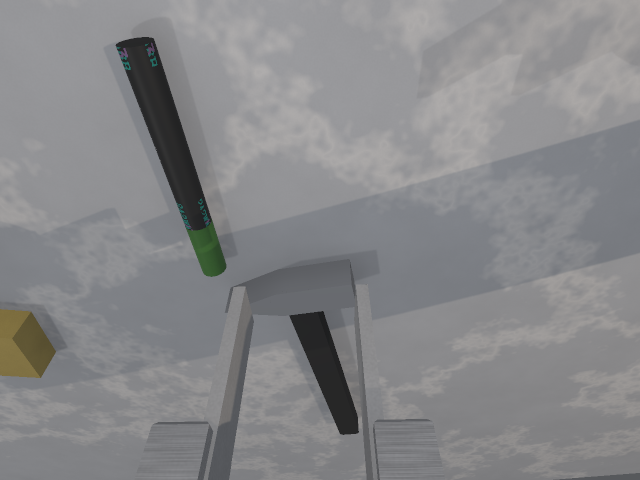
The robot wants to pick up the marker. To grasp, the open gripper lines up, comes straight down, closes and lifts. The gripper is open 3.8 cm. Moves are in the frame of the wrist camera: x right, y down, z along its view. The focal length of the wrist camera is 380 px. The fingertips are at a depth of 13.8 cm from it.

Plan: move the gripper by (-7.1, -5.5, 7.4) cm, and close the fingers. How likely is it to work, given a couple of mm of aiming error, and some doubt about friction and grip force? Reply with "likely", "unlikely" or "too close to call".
likely

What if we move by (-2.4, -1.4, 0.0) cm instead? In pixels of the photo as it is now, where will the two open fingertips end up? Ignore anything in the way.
(185, 265) and (289, 263)

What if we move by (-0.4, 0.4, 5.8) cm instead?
(263, 293) and (337, 292)
